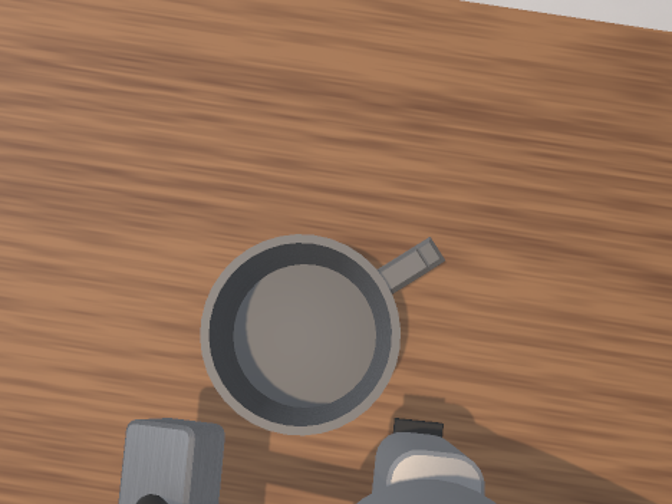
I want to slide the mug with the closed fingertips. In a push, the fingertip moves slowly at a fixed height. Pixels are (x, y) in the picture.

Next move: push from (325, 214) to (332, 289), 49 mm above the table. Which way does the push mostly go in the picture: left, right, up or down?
down

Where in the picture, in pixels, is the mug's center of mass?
(314, 327)

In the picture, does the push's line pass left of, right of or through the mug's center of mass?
Right of it

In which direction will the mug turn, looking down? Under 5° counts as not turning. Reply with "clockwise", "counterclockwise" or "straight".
clockwise
